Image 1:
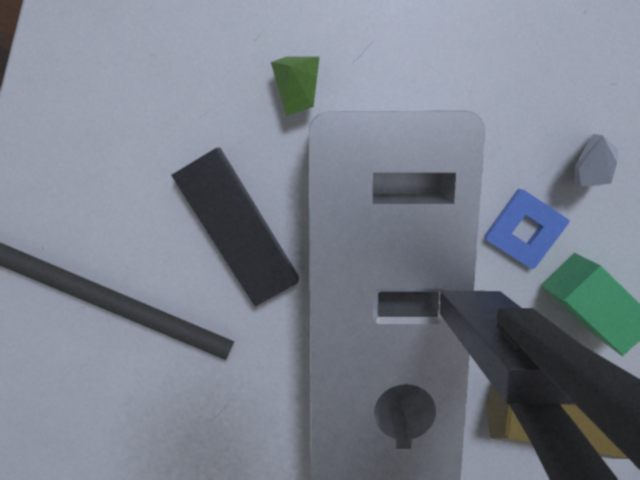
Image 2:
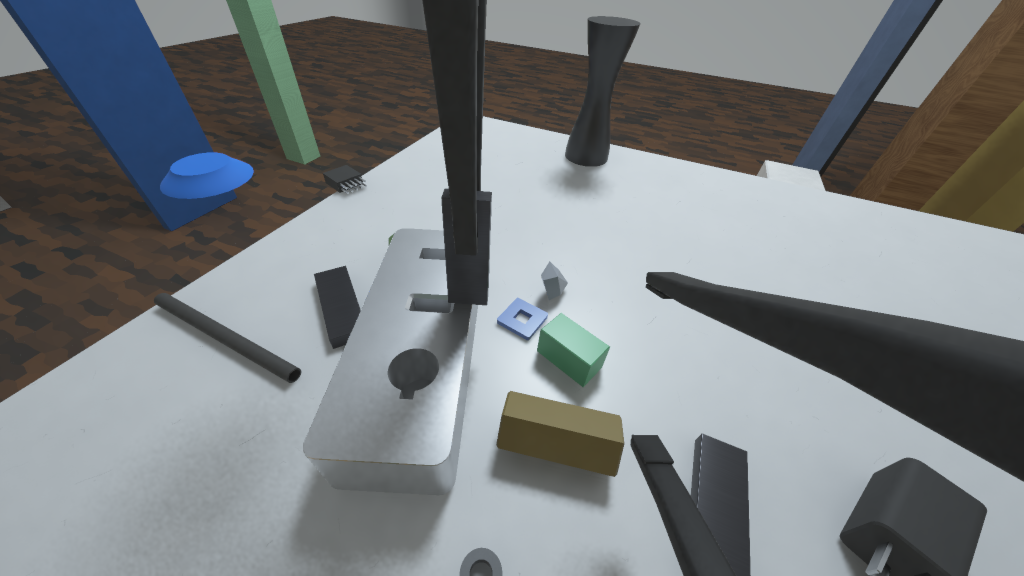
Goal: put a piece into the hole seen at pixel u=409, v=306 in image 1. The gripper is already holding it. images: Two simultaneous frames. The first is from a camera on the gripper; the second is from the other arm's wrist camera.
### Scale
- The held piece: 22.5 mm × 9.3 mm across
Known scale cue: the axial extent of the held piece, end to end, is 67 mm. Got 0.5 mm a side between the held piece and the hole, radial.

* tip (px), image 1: (469, 302)
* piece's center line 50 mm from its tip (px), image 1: (524, 357)
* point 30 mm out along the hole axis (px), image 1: (425, 338)
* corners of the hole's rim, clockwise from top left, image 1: (378, 293), (440, 293), (439, 319), (377, 319)
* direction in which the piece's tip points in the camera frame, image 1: [0.00, -0.18, 0.98]
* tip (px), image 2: (468, 298)
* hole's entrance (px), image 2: (430, 303)
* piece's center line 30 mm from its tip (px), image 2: (468, 258)
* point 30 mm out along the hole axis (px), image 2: (425, 263)
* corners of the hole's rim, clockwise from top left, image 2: (412, 295), (452, 297), (449, 310), (408, 308)
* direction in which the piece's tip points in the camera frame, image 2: [-0.06, 0.74, 0.67]
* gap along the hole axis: 2.8 mm
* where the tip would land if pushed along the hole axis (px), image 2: (468, 302)
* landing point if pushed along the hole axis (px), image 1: (467, 299)
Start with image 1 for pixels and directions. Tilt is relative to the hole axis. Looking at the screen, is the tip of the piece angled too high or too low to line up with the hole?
Too low
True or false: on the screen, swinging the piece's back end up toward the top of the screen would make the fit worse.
True
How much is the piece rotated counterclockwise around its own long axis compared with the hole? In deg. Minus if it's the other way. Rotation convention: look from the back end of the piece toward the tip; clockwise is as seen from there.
0
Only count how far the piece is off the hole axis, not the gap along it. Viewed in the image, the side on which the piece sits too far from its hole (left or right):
Right
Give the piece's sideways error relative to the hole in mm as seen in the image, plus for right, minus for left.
+22.0 mm
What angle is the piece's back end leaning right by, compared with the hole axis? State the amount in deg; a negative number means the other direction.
1
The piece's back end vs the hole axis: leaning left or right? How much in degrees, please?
right, 1°
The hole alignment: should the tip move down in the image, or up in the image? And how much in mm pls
down, 2.6 mm
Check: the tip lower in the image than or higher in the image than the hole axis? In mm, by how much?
higher, 2.6 mm
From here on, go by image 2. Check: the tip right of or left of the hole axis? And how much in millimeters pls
right, 22.1 mm
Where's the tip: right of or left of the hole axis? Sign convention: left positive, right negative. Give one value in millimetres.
-22.1
